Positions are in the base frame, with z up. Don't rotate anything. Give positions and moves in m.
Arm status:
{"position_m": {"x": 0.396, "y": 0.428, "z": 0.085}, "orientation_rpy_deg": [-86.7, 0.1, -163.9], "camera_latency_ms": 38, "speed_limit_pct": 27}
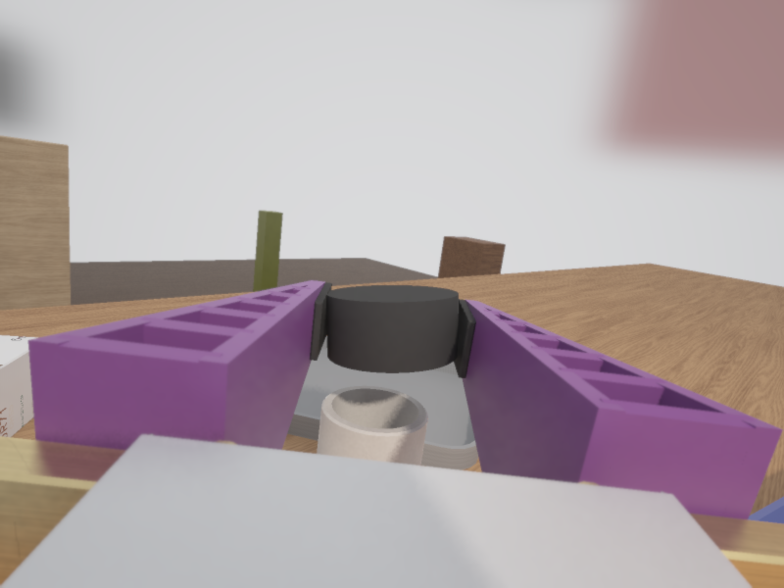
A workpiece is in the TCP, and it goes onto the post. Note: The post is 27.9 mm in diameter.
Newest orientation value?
[-86.7, 0.1, -163.9]

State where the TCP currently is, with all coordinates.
{"x": 0.396, "y": 0.428, "z": 0.085}

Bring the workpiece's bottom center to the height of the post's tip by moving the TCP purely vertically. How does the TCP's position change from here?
{"x": 0.000, "y": 0.000, "z": -0.015}
